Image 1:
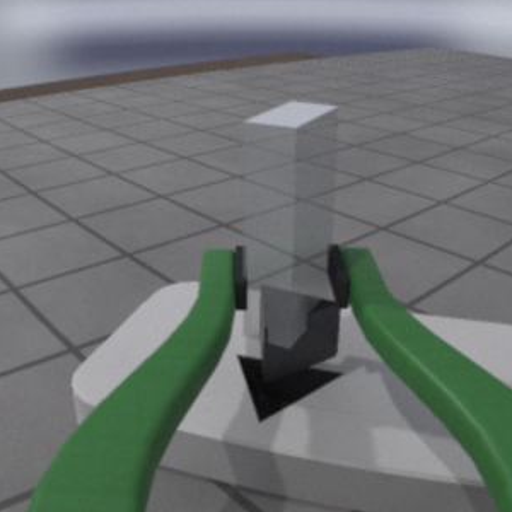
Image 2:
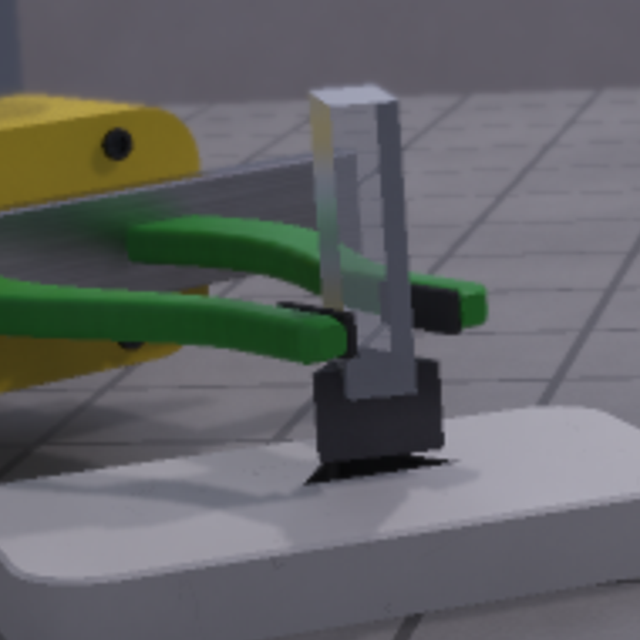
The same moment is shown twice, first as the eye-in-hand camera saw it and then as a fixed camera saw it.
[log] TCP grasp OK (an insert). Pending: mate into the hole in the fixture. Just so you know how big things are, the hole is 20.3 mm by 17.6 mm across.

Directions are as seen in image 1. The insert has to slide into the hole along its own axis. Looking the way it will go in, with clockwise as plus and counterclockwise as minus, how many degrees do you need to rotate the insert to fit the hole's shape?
-9.2°
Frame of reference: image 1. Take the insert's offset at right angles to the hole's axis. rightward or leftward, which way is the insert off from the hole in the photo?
rightward
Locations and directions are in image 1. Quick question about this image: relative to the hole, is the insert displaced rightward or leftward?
It's displaced rightward.
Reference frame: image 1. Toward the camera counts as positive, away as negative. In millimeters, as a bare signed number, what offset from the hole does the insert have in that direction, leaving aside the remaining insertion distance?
-3.7
